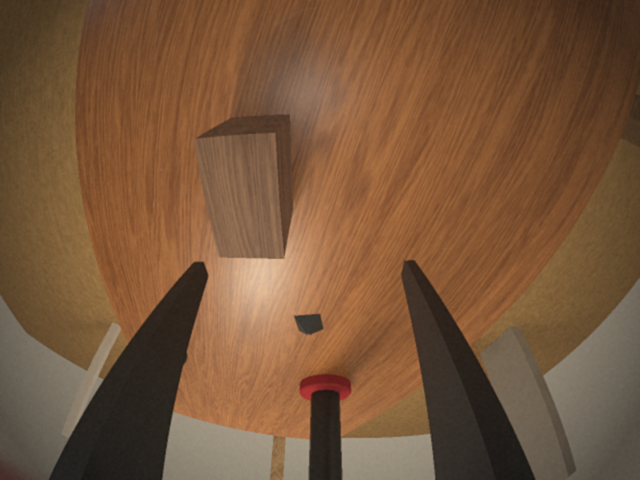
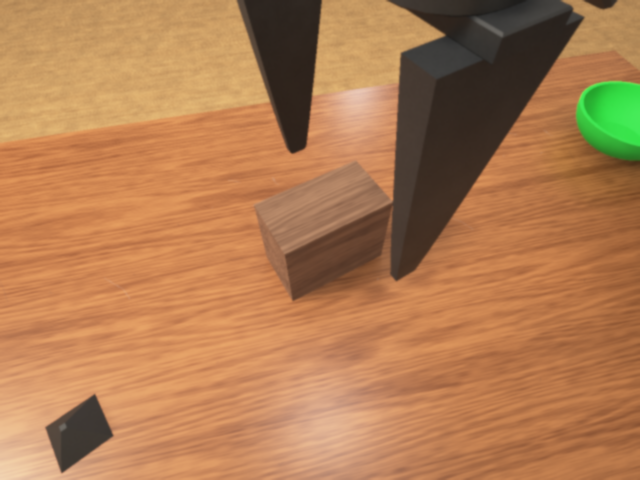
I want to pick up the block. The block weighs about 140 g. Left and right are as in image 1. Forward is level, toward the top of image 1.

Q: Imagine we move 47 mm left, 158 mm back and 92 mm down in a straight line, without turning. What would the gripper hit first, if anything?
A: Nothing
